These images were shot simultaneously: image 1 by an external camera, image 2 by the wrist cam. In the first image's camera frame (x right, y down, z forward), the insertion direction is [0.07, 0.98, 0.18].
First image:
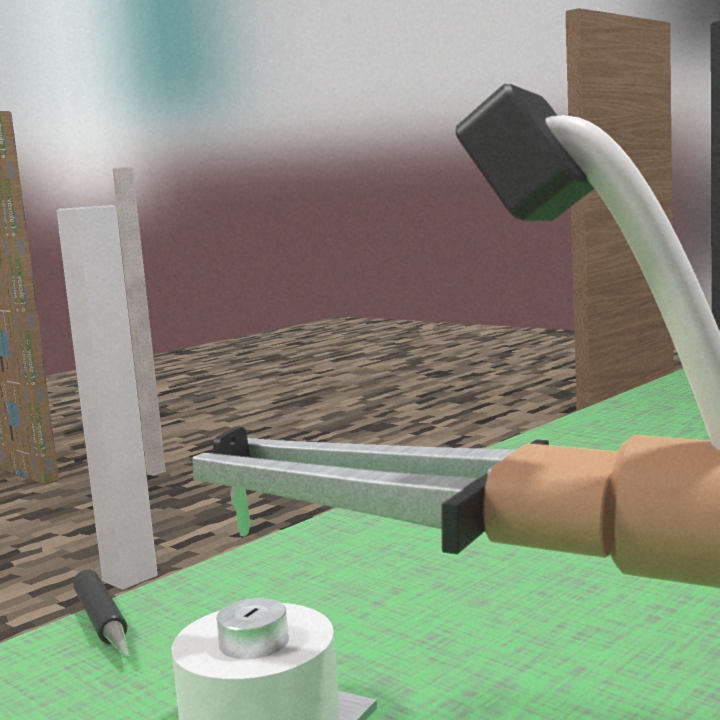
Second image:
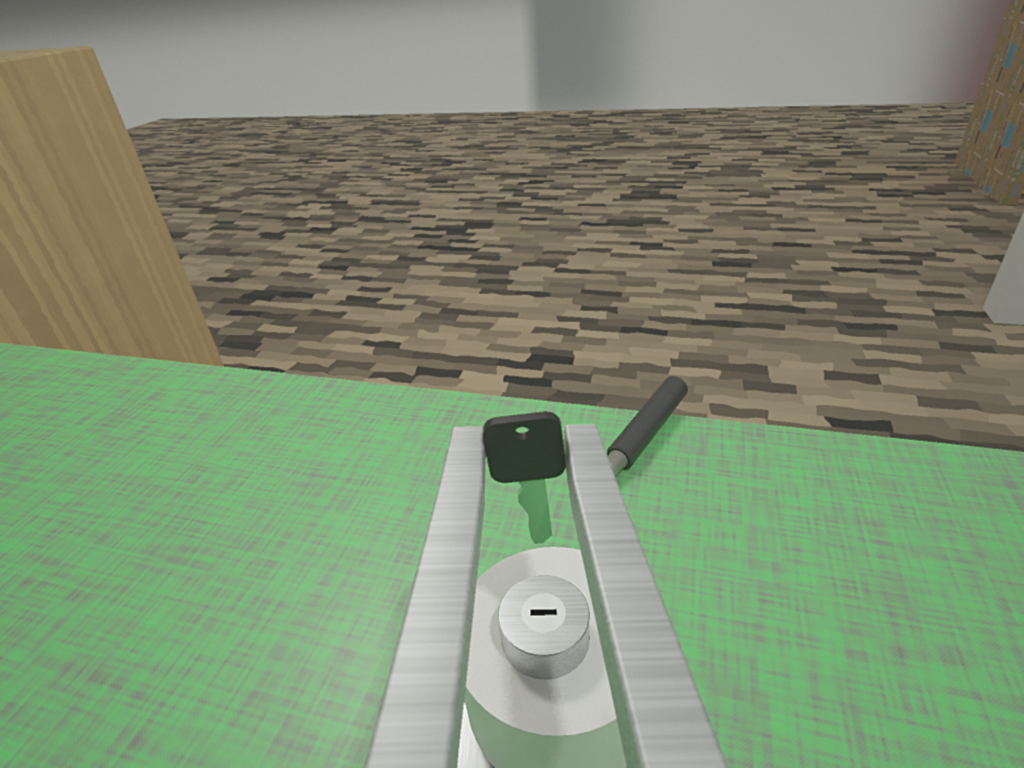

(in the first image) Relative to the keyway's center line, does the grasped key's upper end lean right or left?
Left
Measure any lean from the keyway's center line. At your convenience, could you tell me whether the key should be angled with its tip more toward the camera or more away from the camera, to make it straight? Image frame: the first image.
Toward
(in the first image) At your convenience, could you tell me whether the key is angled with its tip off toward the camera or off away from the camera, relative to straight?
Away
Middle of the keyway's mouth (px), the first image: (251, 612)
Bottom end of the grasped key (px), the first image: (244, 534)
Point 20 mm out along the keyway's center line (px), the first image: (247, 568)
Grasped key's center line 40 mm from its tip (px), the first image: (230, 444)
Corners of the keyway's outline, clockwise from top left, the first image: (242, 616), (255, 607), (259, 608), (247, 617)
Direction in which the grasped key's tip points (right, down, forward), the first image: [0.11, 0.97, 0.22]
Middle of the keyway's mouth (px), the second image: (543, 612)
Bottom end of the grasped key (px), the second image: (538, 541)
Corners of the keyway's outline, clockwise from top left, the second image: (529, 609), (557, 608), (557, 615), (529, 616)
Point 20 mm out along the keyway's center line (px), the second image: (540, 573)
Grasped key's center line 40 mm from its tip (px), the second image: (522, 435)
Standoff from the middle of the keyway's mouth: 35.1 mm
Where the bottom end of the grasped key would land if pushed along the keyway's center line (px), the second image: (543, 612)
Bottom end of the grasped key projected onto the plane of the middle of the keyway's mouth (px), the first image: (251, 612)
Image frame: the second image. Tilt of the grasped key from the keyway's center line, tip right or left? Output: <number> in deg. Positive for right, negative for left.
+3
